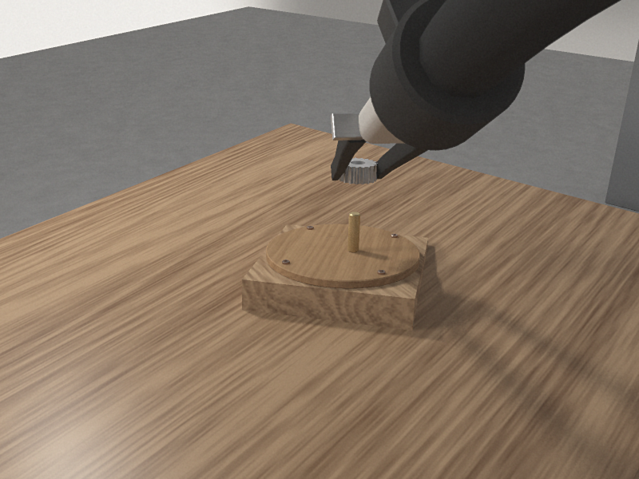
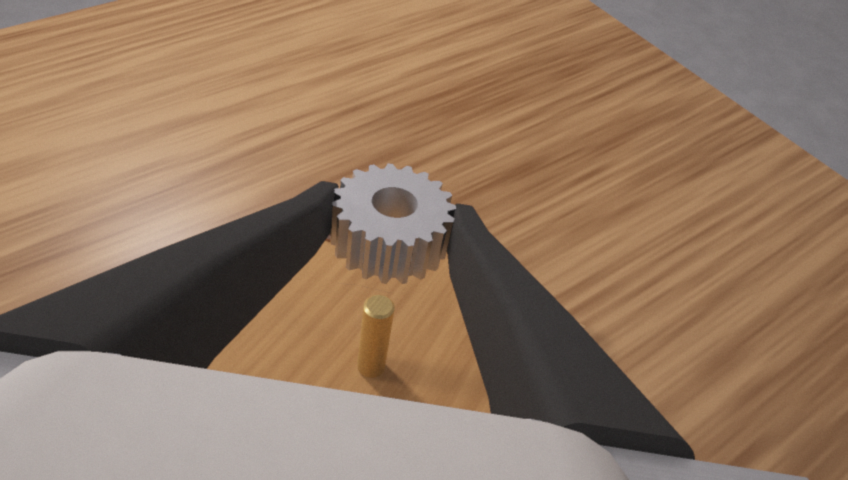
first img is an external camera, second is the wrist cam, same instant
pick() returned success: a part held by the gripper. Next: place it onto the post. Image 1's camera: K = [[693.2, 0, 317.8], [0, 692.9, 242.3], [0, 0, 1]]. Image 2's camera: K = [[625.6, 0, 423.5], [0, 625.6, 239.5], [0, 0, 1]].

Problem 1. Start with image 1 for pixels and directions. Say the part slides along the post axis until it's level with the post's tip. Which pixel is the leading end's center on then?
[355, 214]
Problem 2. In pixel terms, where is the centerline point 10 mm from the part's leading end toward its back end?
[357, 167]
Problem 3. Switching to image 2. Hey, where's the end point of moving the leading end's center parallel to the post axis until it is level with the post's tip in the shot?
[379, 309]
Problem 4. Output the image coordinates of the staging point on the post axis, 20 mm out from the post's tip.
[385, 260]
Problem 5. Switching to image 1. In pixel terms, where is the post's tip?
[354, 213]
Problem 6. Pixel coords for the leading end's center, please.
[357, 179]
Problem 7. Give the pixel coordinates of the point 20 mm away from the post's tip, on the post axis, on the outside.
[355, 190]
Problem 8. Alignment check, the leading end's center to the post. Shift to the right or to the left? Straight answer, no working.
left
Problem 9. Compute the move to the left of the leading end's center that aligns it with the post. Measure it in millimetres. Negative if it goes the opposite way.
1
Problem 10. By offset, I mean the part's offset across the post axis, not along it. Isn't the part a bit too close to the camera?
Yes
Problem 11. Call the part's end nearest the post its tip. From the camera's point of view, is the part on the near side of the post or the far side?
The near side.
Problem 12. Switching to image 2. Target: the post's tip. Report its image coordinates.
[379, 305]
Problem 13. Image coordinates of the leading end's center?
[389, 240]
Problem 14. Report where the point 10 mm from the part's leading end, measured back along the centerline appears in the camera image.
[393, 213]
